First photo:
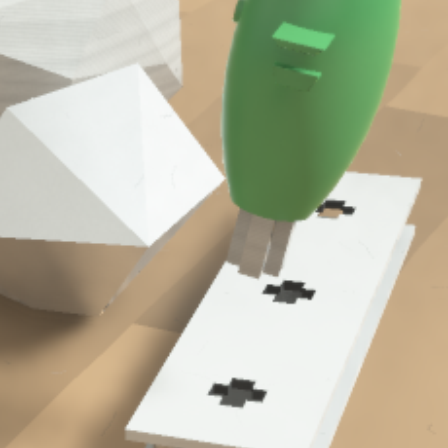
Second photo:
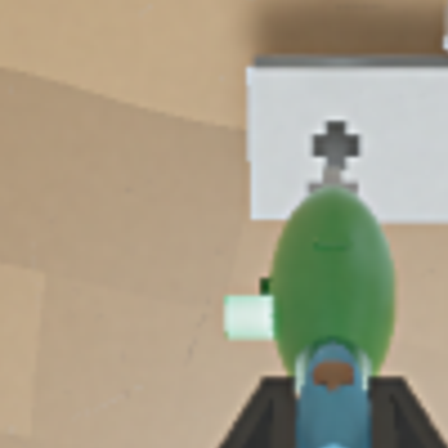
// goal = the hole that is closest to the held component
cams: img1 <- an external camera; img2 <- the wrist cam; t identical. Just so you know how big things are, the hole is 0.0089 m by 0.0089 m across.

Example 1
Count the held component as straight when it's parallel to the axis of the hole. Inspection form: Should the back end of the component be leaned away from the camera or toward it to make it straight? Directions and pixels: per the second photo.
The back end should be leaned 10.0° toward the camera.
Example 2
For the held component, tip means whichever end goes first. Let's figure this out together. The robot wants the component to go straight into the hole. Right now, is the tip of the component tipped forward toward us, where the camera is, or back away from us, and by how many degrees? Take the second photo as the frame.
Forward toward us, 10.0 degrees.
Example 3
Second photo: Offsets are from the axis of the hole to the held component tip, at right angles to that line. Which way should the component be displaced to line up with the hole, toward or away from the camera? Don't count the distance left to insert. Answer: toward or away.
toward
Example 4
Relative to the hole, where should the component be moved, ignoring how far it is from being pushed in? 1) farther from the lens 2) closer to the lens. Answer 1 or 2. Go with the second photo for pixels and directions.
2
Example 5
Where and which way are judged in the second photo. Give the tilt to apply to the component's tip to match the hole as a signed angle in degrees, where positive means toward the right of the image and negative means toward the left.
+2.7°
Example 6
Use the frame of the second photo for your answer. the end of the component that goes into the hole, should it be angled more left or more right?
right
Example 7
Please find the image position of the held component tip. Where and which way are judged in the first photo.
(254, 266)
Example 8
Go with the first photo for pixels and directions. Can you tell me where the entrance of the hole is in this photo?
(237, 392)
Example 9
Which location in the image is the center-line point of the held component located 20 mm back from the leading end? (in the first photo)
(287, 141)
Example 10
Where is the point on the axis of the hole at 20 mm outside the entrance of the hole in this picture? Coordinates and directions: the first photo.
(243, 279)
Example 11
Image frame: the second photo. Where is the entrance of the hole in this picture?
(336, 146)
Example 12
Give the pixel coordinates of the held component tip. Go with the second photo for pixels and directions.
(332, 190)
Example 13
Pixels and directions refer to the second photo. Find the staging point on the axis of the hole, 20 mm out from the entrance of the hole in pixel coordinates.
(333, 177)
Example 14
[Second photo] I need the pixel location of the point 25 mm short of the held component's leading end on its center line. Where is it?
(332, 267)
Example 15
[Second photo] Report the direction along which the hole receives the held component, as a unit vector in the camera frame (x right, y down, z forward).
[0.01, -0.41, 0.91]
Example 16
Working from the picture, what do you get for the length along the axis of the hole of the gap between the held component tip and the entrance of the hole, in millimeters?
22.5
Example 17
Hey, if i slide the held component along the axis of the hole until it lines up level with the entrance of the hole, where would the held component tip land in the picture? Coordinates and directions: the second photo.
(336, 154)
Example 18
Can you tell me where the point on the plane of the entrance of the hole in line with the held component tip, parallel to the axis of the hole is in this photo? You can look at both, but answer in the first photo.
(246, 394)
